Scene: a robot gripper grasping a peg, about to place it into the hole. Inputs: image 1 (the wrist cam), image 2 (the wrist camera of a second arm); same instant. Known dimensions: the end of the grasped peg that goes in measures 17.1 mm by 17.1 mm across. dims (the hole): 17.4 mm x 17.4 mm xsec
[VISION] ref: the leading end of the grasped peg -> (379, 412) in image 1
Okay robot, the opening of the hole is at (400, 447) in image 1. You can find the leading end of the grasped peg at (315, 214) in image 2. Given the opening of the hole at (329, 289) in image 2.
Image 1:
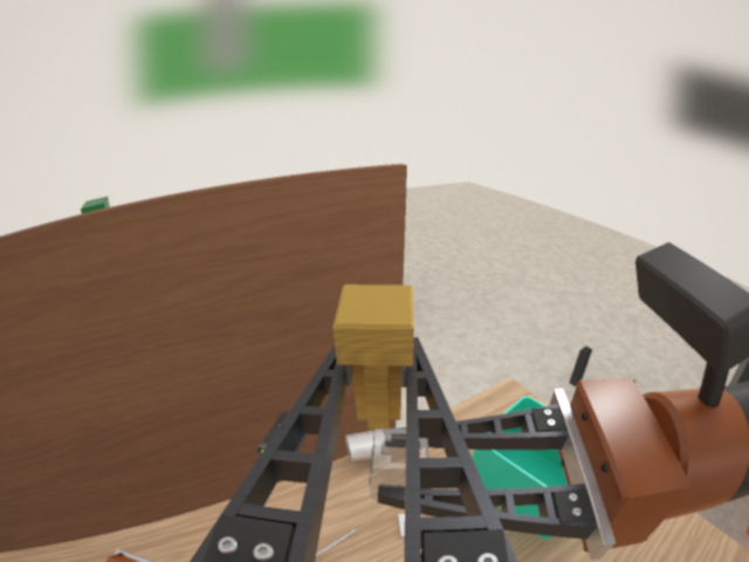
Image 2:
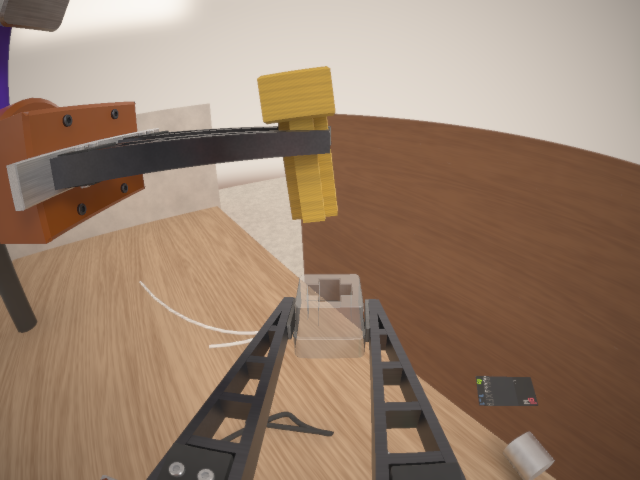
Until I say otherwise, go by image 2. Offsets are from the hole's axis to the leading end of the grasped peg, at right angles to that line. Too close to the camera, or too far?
Too far.

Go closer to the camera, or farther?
Closer.

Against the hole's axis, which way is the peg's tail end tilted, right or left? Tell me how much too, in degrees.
left, 6°
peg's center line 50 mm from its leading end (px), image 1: (375, 311)
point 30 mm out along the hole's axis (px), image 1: (401, 400)
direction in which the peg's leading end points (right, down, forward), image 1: [0.03, 0.86, 0.52]
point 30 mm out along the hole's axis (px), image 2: (328, 216)
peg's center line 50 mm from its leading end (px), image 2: (298, 82)
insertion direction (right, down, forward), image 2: [0.02, 0.92, 0.38]
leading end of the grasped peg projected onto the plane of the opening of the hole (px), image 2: (317, 278)
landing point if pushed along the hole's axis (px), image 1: (380, 455)

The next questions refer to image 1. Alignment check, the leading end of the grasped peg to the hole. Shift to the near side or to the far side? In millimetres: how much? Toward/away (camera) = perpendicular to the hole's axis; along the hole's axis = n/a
far side, 4.8 mm
